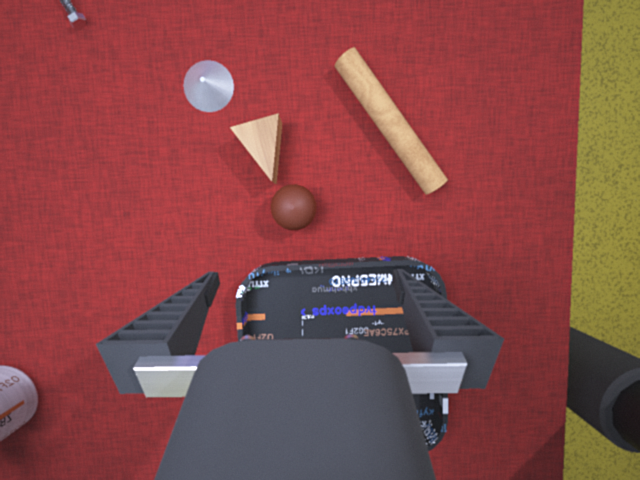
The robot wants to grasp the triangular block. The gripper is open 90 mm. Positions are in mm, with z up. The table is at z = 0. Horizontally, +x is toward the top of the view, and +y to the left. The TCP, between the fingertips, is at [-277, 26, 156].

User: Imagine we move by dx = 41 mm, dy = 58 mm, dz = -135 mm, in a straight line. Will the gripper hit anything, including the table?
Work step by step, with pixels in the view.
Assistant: Path of the gripper's tip: [306, 276] to [247, 202]
Height above the table: 156 mm to 21 mm
After 133 mm, a finger hits the ball at [305, 211].
Answer: Yes
